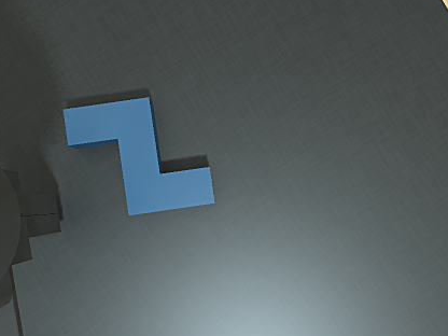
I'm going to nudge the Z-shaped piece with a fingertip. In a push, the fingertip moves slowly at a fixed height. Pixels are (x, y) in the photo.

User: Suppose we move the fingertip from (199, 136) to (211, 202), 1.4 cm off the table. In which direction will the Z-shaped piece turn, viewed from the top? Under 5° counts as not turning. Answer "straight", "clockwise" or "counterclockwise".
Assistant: clockwise
